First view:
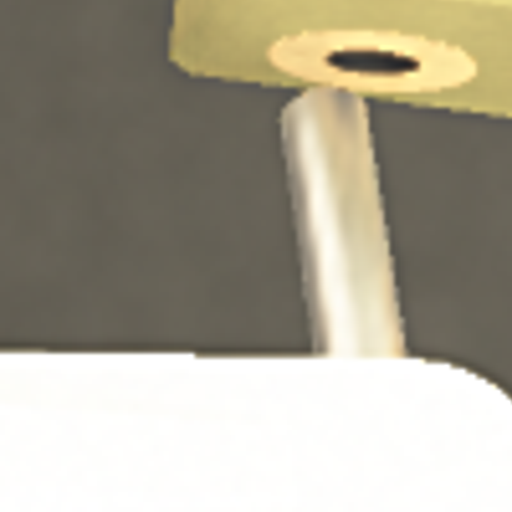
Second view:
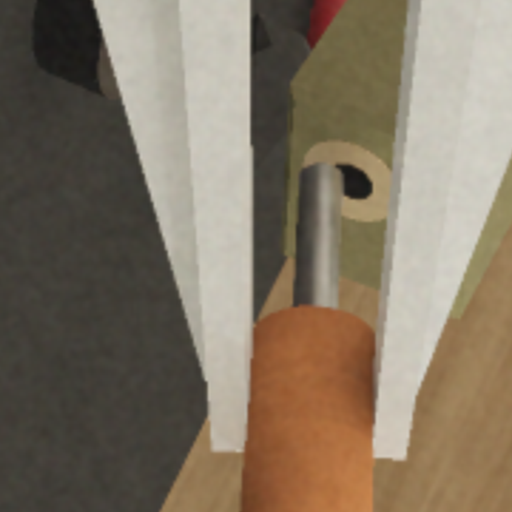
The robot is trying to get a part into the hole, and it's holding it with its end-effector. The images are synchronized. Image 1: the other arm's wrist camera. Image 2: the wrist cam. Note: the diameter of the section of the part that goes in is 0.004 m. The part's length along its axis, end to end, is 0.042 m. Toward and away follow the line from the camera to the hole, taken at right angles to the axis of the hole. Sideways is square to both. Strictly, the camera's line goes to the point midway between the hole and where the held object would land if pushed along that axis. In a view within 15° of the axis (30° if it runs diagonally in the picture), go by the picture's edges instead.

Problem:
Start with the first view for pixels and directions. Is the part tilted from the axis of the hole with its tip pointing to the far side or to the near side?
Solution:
far side

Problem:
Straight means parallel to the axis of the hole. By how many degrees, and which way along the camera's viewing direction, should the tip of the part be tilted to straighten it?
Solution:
21° toward the camera

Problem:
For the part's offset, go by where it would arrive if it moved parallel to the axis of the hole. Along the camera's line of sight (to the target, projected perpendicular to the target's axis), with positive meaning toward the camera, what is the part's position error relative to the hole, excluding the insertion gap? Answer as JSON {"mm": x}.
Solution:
{"mm": -2}

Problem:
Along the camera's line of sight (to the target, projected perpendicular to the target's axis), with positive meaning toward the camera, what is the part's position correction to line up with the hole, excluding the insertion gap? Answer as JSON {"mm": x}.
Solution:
{"mm": 2}

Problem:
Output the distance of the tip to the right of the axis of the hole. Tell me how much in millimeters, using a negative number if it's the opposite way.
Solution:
-2

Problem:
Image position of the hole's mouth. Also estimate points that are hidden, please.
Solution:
[372, 61]

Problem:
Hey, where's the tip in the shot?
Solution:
[321, 104]

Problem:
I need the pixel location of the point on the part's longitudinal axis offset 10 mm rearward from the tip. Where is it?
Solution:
[350, 289]

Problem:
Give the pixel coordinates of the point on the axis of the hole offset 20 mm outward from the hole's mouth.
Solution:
[337, 506]

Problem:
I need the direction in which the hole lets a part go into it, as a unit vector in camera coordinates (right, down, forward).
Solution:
[0.07, -0.91, 0.41]

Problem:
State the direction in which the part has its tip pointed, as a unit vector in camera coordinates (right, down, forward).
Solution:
[-0.15, -0.71, 0.69]

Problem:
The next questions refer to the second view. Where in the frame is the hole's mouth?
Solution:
[351, 181]

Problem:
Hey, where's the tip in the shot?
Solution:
[321, 171]

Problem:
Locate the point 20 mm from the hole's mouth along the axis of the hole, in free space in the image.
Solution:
[257, 332]

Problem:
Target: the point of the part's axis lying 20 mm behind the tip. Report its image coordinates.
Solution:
[312, 359]

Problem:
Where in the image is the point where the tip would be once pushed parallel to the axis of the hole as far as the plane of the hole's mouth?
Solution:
[328, 159]

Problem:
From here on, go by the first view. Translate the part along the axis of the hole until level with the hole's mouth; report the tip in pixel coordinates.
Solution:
[324, 69]

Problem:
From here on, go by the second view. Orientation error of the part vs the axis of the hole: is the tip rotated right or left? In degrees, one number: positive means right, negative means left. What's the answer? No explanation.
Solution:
-24

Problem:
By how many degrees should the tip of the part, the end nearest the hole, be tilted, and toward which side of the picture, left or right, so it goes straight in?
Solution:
24° to the right
